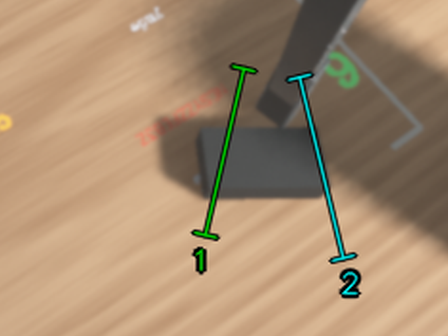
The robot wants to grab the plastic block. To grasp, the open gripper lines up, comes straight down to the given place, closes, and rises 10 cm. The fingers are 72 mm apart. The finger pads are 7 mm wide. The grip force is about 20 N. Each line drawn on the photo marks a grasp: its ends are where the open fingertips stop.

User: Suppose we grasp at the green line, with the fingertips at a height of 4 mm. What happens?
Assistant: It's held firmly, and lifts cleanly.
